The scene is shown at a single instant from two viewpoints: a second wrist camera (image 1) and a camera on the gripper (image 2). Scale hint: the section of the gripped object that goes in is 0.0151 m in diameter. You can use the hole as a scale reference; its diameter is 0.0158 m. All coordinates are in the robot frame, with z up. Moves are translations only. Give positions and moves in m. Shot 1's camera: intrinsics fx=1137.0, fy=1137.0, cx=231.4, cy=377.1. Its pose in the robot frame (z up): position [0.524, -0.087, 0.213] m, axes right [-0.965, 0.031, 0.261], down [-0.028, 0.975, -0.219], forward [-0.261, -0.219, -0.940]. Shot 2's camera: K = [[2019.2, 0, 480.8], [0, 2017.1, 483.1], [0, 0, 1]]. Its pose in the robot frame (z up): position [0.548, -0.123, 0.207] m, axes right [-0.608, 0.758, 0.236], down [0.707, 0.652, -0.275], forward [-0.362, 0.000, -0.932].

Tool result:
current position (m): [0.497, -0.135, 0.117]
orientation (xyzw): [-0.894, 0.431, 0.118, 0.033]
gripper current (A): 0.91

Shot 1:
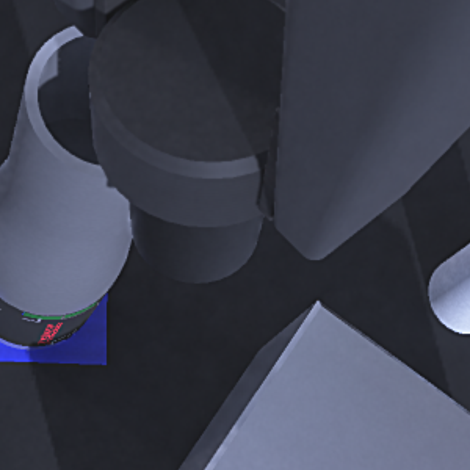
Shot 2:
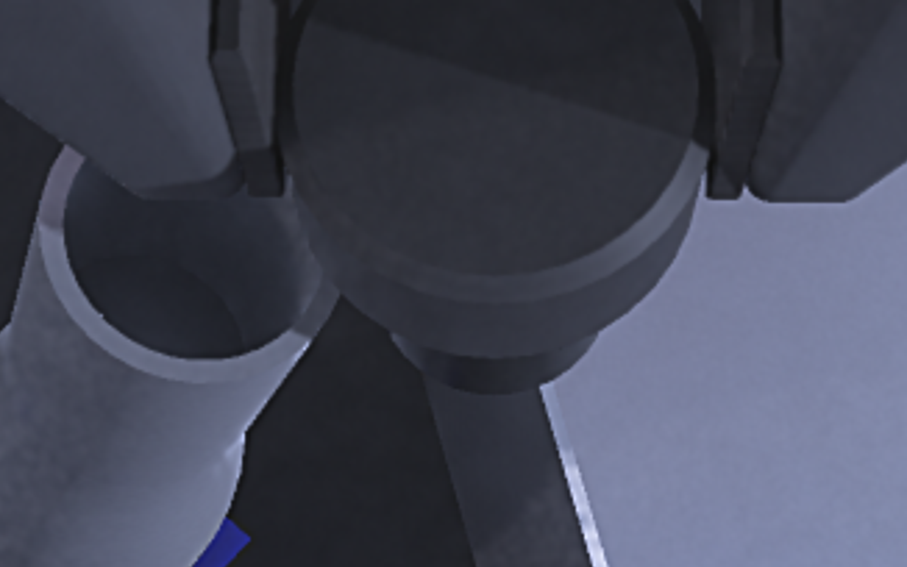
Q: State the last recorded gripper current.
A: 0.91 A
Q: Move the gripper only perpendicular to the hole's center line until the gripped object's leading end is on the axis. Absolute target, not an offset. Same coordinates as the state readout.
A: [0.506, -0.150, 0.118]
